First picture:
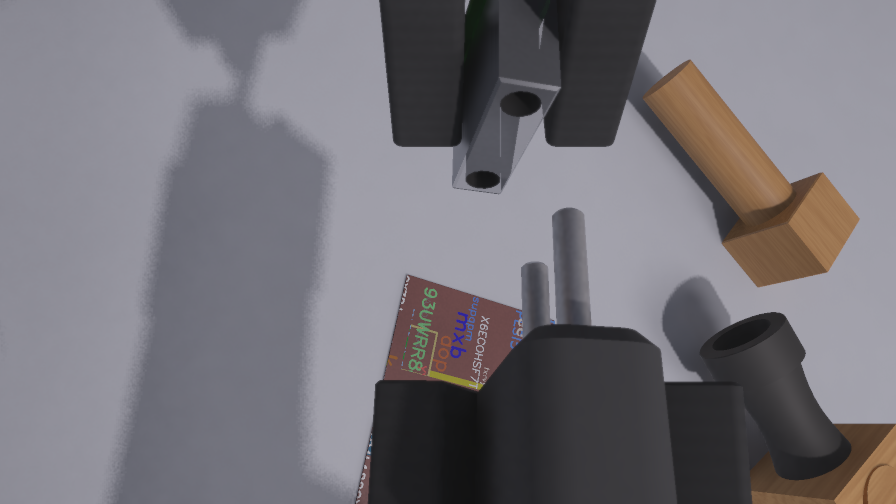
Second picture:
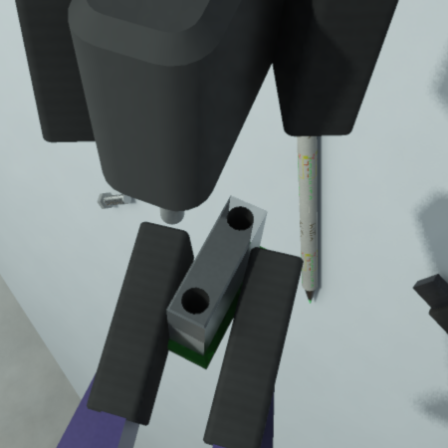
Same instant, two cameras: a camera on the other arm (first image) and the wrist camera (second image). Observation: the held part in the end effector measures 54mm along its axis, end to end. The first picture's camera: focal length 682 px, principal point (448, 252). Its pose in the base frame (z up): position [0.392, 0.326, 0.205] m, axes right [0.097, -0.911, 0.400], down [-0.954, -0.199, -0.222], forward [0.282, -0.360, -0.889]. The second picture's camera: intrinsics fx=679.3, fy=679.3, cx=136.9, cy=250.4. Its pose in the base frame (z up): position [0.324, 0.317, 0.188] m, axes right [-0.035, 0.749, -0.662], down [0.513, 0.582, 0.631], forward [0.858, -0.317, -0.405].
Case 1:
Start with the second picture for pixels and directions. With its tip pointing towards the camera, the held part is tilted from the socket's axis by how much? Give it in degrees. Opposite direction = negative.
2

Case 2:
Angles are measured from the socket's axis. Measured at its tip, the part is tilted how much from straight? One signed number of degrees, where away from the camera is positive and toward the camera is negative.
-2°

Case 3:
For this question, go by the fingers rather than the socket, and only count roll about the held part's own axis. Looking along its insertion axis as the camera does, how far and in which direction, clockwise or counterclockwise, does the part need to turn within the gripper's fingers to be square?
It needs to turn 25° counterclockwise in the fingers.

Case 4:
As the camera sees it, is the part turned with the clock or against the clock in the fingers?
with

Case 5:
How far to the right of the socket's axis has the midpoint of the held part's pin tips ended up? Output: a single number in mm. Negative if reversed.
-5.4

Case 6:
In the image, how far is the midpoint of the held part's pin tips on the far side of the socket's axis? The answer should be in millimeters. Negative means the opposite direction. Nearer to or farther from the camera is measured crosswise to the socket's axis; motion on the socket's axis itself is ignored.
13.1

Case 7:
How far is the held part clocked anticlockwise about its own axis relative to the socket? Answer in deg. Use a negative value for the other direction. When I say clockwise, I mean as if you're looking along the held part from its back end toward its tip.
5

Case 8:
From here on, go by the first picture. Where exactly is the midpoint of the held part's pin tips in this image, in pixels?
(549, 241)

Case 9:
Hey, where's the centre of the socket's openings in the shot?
(500, 145)

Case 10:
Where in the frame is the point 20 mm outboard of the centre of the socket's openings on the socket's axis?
(500, 277)

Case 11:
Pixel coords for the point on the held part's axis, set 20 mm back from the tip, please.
(555, 374)

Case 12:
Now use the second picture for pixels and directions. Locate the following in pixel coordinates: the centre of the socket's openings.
(218, 258)

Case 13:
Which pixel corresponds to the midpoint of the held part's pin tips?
(192, 173)

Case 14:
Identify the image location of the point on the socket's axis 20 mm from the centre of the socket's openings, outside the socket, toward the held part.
(222, 210)

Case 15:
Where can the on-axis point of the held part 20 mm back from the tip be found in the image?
(192, 106)

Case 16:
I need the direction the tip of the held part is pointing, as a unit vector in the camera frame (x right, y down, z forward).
[0.07, 0.43, 0.90]

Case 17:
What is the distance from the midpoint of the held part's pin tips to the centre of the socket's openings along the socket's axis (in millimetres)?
9.0 mm

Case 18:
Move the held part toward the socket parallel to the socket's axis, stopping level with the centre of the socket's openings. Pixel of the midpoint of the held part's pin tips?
(192, 196)

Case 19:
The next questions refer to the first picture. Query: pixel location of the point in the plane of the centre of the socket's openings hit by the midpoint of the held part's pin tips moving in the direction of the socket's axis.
(547, 189)

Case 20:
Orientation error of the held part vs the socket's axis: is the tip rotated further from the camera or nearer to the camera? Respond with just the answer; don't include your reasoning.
Nearer

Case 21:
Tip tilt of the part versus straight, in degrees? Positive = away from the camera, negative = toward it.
-2°

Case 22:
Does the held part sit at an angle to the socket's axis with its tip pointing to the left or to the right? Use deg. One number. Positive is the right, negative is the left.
0

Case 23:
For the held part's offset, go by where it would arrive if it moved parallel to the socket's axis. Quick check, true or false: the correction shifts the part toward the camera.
True

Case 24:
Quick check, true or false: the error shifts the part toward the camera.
False
